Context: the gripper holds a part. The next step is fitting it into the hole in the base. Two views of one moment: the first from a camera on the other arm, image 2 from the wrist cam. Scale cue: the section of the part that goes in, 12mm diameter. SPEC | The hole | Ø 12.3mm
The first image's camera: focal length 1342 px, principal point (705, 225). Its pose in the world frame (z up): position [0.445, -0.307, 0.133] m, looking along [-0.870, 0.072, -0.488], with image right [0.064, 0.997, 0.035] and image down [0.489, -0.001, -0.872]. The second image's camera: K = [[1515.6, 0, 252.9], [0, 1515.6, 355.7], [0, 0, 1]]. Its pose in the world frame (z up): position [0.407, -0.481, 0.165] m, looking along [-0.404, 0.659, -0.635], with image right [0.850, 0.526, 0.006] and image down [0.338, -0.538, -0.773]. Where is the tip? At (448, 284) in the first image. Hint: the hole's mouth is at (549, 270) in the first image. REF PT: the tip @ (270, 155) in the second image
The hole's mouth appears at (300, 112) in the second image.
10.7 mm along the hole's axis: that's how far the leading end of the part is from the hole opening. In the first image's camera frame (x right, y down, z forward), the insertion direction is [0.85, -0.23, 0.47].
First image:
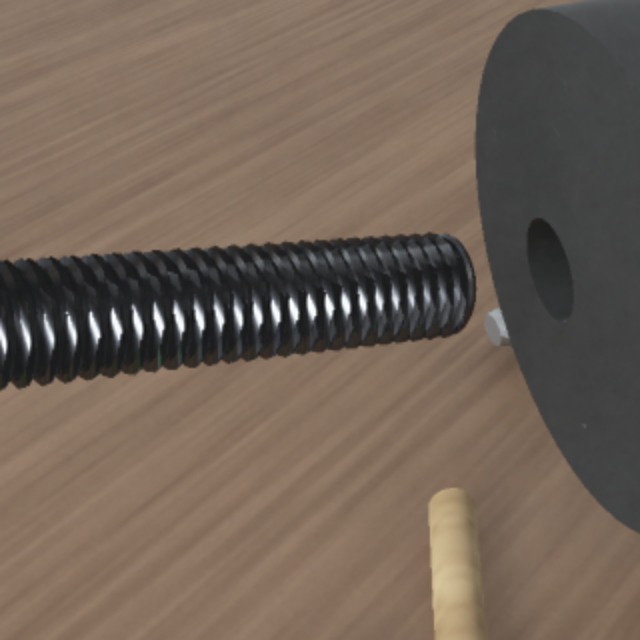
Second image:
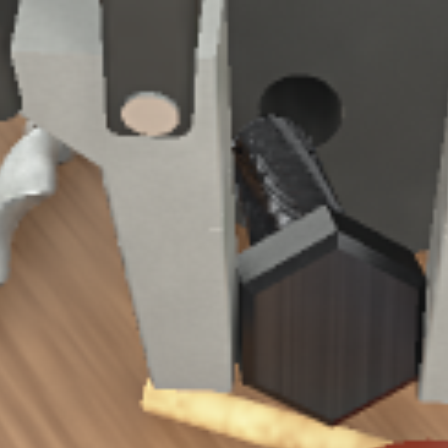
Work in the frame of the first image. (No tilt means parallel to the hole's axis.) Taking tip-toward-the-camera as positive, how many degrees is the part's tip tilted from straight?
-16 degrees
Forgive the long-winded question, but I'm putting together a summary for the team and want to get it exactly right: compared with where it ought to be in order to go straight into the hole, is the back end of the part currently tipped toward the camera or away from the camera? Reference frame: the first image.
Toward
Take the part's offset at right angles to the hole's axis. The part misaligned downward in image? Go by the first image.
No
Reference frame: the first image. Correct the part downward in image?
Yes
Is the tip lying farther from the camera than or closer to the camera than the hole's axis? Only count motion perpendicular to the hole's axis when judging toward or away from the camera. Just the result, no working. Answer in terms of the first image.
Farther
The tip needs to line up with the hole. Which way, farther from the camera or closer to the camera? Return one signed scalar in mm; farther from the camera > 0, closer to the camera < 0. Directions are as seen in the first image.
-4
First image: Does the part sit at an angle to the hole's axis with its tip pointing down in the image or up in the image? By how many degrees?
8° down
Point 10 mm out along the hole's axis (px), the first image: (467, 292)
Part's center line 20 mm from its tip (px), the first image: (282, 299)
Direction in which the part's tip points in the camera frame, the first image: [0.72, -0.05, 0.69]
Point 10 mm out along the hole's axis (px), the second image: (297, 149)
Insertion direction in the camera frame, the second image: [0.07, -0.63, 0.77]
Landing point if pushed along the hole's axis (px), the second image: (274, 116)
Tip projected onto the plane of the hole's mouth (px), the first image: (535, 261)
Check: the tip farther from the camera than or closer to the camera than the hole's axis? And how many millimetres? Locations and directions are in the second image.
1 mm farther
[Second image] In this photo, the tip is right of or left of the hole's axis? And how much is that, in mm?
4 mm left
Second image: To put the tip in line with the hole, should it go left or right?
Right
